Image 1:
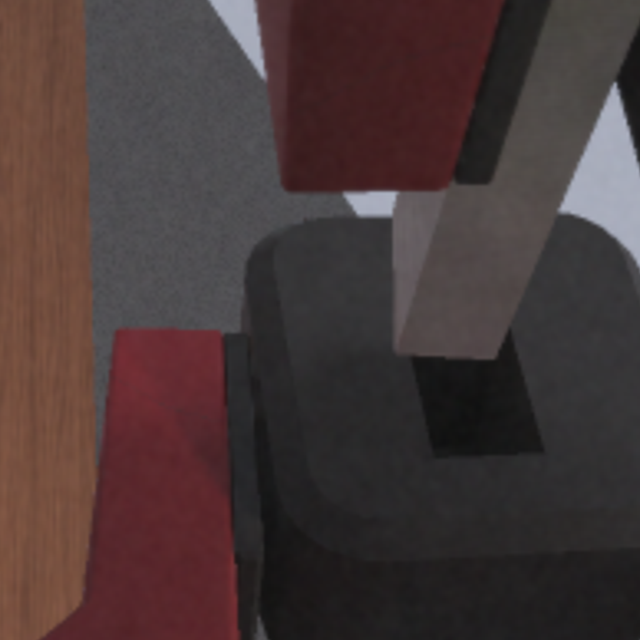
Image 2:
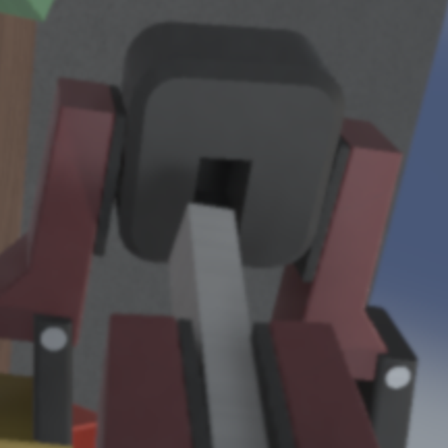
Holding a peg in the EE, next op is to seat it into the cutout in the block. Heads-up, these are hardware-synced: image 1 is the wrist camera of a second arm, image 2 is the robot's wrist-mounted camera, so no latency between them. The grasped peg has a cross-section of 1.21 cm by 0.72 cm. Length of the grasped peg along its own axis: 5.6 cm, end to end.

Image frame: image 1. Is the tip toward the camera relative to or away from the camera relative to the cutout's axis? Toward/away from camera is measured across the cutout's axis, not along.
Toward

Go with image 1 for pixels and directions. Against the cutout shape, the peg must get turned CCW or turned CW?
CCW

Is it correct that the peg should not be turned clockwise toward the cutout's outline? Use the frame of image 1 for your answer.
Yes

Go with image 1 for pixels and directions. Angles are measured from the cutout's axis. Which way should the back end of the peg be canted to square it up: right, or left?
It should be canted left.

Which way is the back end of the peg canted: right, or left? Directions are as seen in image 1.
It's canted right.

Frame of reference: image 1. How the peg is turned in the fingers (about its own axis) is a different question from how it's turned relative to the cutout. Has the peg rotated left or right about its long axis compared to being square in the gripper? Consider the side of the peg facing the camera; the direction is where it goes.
Left

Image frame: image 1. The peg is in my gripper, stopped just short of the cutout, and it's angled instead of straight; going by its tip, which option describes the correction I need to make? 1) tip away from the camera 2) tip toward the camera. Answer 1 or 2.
2

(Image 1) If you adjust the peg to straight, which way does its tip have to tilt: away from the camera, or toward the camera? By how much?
Toward the camera, 12 degrees
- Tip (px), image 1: [442, 284]
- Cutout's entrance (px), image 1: [472, 387]
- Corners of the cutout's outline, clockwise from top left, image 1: [403, 325], [508, 322], [545, 453], [434, 458]
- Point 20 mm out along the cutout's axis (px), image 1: [523, 200]
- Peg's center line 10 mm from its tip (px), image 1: [470, 204]
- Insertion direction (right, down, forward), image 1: [-0.10, 0.60, 0.80]
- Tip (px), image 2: [200, 236]
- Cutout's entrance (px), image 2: [219, 196]
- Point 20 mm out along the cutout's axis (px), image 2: [237, 255]
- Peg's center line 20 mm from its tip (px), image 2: [209, 326]
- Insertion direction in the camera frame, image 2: [-0.04, -0.62, 0.78]
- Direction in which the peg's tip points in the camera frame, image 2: [-0.01, -0.77, 0.63]
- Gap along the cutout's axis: 13 mm
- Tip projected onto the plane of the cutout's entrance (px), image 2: [191, 200]
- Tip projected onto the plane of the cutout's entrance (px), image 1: [415, 399]

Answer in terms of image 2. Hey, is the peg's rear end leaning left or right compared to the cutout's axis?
Left

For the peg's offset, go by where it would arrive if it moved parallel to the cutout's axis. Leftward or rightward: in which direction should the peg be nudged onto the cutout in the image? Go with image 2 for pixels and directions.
Rightward

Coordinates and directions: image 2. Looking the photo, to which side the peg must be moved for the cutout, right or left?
Right
